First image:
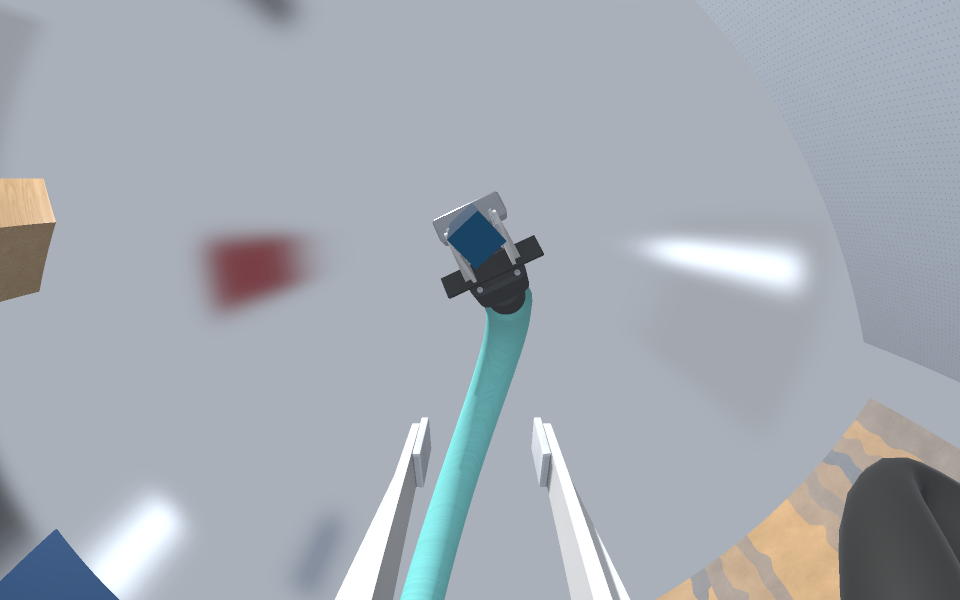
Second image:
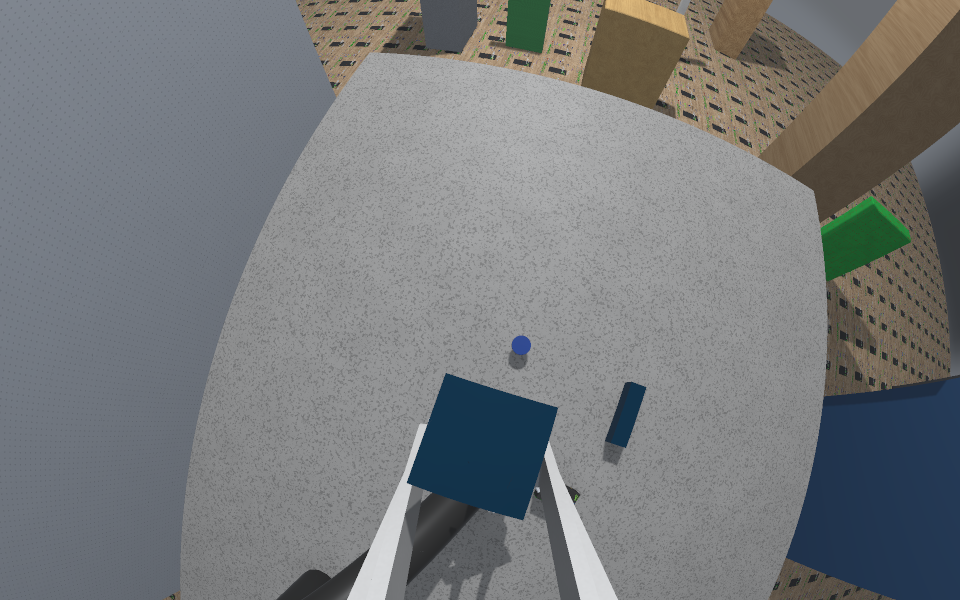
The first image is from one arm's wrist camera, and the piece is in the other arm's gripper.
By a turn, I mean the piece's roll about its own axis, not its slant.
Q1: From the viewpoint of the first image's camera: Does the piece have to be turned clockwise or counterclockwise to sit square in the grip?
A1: Clockwise

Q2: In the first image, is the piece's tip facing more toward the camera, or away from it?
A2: Toward

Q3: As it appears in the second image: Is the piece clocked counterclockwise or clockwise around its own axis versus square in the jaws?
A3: Clockwise

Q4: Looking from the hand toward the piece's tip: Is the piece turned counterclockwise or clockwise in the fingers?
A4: Clockwise

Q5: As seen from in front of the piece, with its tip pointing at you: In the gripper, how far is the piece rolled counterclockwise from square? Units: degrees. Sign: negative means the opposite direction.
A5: 18
